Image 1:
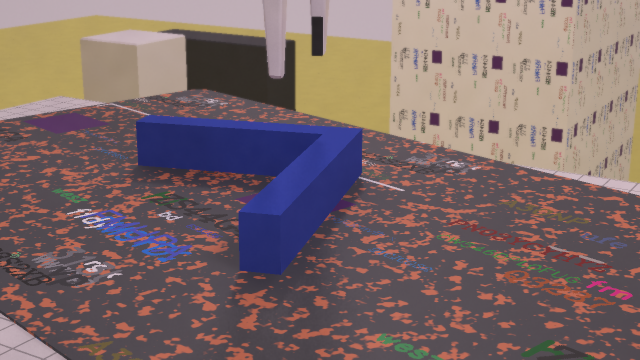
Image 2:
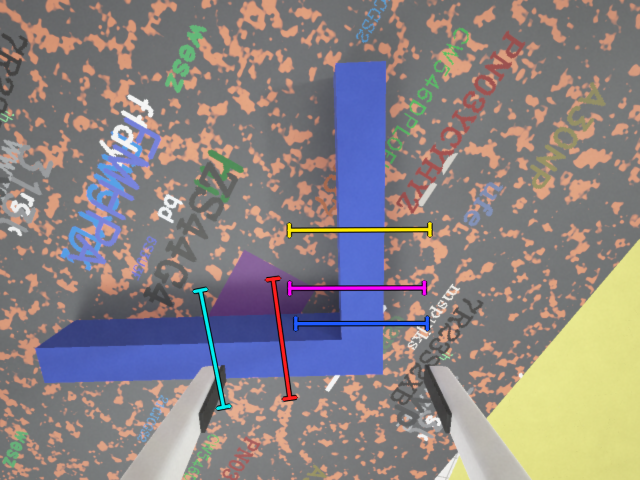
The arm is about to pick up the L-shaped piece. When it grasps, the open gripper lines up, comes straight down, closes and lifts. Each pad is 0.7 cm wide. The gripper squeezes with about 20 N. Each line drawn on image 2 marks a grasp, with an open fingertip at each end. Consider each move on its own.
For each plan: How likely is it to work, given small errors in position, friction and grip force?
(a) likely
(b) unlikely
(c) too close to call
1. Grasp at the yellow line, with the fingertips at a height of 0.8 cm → a
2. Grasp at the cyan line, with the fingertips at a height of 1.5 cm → a
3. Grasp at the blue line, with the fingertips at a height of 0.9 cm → b
